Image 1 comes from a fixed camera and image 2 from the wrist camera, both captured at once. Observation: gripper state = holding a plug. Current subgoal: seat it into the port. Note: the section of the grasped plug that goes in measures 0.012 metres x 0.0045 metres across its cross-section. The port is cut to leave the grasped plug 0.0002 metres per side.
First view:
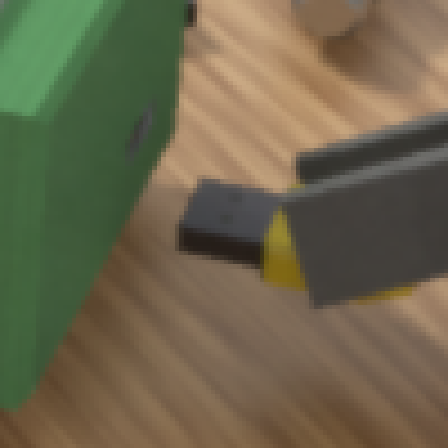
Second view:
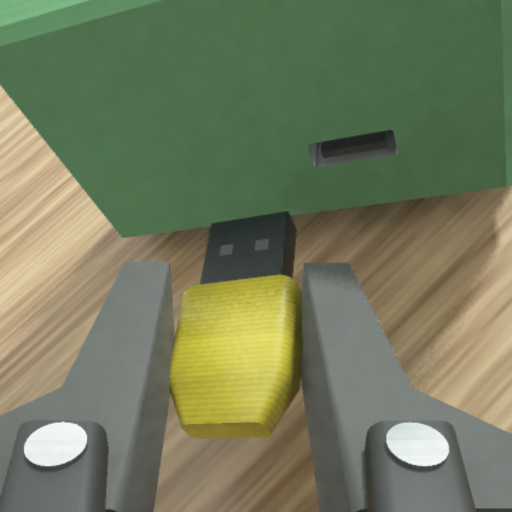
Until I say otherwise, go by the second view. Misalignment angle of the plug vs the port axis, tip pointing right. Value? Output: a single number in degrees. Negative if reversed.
-1
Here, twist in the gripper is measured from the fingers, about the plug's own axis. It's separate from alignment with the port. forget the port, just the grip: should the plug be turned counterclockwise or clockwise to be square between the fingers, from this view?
clockwise
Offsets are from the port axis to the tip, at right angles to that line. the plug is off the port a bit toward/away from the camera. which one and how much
away, 6 mm
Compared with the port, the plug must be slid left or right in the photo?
Right
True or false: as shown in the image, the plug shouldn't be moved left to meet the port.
True
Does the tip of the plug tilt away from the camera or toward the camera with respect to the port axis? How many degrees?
away, 1 degree
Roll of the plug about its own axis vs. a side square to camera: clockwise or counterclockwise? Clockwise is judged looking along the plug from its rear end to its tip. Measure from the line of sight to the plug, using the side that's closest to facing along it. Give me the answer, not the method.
counterclockwise
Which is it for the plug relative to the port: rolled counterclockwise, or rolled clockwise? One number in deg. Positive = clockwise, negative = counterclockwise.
-1
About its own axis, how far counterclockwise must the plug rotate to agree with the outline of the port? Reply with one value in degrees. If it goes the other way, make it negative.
-1
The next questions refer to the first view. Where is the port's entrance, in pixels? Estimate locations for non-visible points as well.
[140, 132]
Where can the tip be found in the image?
[187, 213]
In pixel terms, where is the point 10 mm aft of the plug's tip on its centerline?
[260, 228]
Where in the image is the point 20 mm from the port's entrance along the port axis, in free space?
[282, 163]
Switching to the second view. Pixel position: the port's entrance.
[352, 149]
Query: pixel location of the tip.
[253, 226]
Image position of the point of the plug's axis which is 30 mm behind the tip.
[227, 418]
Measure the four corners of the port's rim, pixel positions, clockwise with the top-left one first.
[306, 144], [392, 129], [398, 154], [315, 167]
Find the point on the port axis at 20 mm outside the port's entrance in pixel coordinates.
[347, 260]
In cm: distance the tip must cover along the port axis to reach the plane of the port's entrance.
1.1 cm
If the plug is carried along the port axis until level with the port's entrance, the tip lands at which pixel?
[262, 171]
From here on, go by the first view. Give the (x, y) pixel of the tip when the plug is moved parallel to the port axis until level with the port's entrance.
[109, 195]
